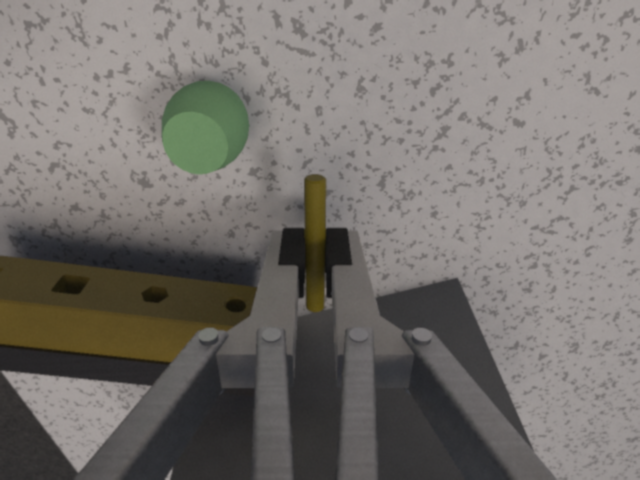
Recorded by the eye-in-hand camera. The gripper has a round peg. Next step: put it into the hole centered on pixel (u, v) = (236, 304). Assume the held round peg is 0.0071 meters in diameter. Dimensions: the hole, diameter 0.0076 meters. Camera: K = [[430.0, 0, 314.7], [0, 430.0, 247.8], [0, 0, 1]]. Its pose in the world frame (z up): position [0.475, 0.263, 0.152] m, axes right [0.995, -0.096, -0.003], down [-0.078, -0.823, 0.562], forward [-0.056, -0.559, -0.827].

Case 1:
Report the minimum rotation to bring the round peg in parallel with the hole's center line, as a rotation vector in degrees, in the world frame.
[2, -1, -9]
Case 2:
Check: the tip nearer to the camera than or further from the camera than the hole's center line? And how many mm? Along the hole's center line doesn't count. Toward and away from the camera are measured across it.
0.8 mm further
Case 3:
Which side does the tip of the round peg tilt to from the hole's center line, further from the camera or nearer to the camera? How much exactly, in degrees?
1.9 deg nearer
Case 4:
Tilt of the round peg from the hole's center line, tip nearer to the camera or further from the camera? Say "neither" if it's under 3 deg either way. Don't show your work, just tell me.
neither
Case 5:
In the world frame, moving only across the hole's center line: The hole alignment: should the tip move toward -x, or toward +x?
-x
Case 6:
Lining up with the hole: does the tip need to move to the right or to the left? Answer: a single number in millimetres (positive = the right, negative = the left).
-29.4
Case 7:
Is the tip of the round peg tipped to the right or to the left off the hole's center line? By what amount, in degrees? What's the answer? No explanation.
9.1 deg right
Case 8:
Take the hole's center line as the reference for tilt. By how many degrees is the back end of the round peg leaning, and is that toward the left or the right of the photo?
9.1°, toward the left.
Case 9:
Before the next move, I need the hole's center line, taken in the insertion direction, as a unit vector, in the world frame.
[-0.25, -0.97, 0.00]
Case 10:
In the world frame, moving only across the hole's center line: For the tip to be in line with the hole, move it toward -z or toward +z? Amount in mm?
0.2 mm +z
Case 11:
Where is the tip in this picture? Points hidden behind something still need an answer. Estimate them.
(315, 307)
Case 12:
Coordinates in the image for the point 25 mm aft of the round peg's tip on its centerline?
(315, 251)
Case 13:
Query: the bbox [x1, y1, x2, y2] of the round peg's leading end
[307, 302, 322, 312]
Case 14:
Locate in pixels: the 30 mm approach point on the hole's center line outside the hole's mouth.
(241, 237)
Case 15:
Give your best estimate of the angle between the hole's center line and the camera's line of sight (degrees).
47.7
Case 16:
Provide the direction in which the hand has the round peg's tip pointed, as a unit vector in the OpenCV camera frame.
[0.00, 0.85, 0.53]
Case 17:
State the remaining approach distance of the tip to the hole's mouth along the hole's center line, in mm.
2.9 mm
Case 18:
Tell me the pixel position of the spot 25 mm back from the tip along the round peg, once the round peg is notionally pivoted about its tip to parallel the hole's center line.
(326, 253)
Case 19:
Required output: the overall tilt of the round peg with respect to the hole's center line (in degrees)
9.3
